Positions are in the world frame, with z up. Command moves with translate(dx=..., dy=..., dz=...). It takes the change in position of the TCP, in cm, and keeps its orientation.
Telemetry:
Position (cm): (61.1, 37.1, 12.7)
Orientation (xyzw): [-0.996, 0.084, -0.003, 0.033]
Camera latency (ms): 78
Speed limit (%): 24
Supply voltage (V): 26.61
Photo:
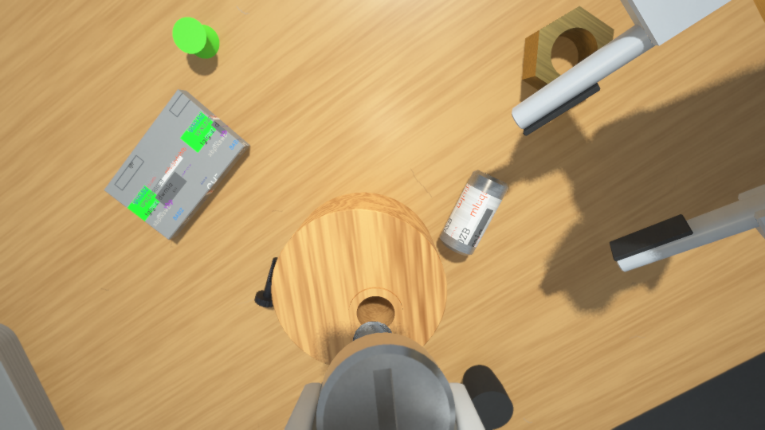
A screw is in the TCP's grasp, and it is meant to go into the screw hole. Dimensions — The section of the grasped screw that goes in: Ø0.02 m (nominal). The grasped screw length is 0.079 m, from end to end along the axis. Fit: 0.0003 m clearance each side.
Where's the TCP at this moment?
(61.1, 37.1, 12.7)
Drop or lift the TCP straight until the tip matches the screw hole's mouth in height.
translate(dx=0.0, dy=0.0, dz=-2.5)
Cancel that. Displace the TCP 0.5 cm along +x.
translate(dx=0.5, dy=0.0, dz=0.0)
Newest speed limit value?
24%
